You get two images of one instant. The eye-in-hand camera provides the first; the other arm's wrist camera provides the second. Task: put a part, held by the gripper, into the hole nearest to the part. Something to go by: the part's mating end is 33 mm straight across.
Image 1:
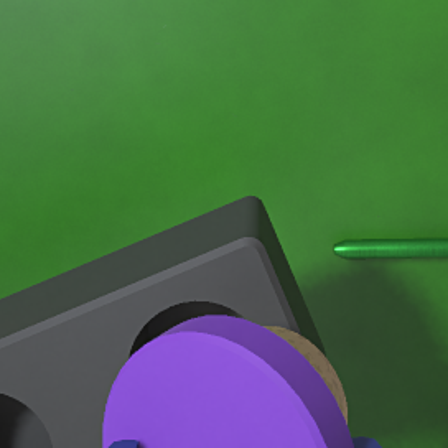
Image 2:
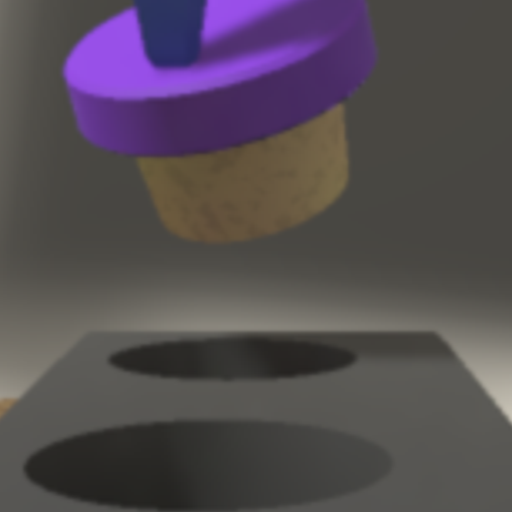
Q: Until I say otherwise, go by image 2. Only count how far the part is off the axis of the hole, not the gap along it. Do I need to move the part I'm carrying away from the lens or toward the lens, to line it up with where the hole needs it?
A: I need to move it toward the lens.
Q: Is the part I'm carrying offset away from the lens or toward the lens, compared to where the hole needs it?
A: It's offset away from the lens.
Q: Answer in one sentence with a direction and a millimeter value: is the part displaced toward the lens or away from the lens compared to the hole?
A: It is displaced 19 mm away from the lens.
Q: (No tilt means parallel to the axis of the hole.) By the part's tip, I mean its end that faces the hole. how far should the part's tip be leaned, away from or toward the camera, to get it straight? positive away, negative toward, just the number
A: -24°
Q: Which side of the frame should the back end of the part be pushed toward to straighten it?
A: Right
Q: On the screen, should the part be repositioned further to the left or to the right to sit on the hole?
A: It should be repositioned further to the left.
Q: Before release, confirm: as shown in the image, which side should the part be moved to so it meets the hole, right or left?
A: Left
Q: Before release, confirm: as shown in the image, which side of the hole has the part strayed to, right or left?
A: Right
